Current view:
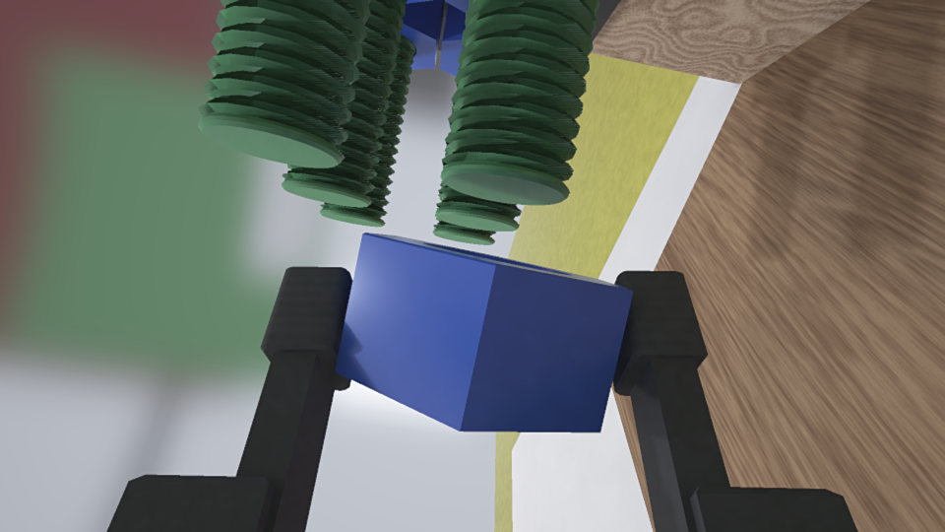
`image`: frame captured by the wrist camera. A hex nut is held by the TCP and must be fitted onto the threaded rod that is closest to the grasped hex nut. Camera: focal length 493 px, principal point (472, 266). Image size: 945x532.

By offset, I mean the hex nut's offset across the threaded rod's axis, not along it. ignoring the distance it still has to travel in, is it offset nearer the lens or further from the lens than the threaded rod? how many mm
nearer the lens, 7.9 mm

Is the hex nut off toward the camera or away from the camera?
toward the camera

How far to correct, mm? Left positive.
0.7 mm

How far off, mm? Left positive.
-0.7 mm

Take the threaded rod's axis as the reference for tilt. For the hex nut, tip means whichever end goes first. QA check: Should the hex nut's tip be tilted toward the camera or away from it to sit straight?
The tip should be tilted 6° away from the camera.

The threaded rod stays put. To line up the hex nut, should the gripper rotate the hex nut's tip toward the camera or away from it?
Rotate the tip 6° away from the camera.

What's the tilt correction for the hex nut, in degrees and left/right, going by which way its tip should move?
3° left

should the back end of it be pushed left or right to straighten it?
right
